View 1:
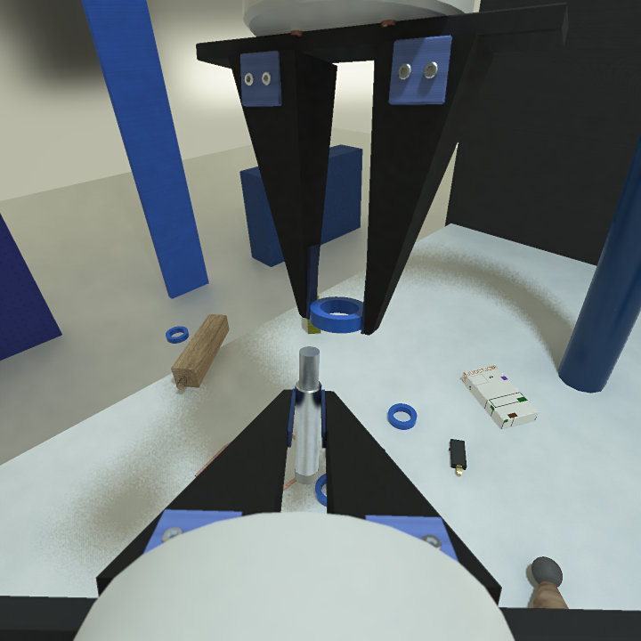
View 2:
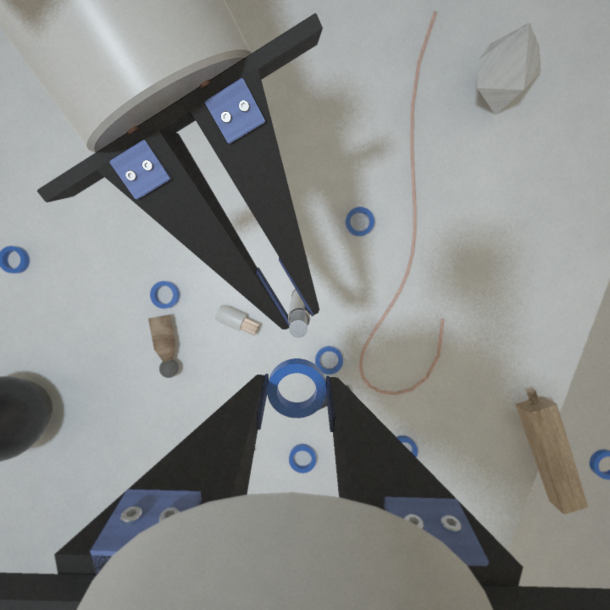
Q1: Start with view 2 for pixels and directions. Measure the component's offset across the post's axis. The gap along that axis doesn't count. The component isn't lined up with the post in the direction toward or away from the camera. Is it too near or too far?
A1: Too far
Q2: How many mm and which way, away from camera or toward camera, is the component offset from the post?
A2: 26 mm away from the camera.
